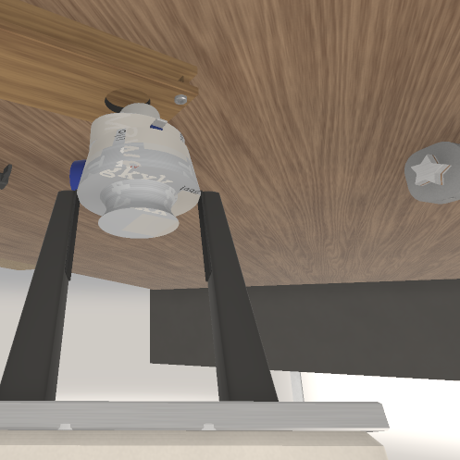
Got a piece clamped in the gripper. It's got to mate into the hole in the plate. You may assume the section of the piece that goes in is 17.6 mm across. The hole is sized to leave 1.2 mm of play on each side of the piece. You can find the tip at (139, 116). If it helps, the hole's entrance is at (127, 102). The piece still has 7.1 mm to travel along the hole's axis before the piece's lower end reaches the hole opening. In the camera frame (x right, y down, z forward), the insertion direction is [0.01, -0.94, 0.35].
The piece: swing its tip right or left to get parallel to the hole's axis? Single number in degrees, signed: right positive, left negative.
0
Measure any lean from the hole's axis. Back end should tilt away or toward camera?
away
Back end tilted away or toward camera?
toward
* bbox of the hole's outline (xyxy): [104, 88, 150, 114]
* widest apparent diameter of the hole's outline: 46 px
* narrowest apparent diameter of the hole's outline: 26 px
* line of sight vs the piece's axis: 51 degrees
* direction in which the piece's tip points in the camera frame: [0.00, -0.89, 0.46]
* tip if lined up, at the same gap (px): (127, 116)
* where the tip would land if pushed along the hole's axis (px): (139, 101)
